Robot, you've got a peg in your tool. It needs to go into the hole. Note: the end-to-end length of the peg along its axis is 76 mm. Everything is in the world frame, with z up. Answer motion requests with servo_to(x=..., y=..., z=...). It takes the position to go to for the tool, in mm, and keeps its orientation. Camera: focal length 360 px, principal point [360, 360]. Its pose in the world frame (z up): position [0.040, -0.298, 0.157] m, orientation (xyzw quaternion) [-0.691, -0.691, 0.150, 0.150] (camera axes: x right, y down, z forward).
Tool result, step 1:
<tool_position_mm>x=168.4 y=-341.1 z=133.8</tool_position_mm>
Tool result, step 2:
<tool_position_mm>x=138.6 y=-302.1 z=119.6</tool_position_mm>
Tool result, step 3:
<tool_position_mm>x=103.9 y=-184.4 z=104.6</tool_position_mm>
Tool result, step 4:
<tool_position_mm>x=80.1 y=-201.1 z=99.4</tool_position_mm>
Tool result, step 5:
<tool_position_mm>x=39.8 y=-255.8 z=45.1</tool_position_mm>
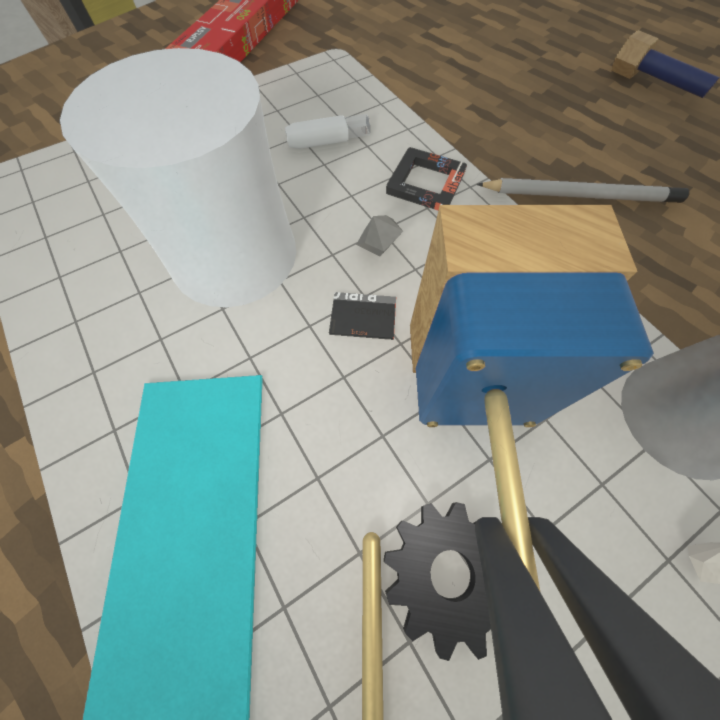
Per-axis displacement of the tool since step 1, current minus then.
x=-128.6 y=85.3 z=-88.7

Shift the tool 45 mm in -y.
servo_to(x=39.8, y=-300.8, z=45.1)
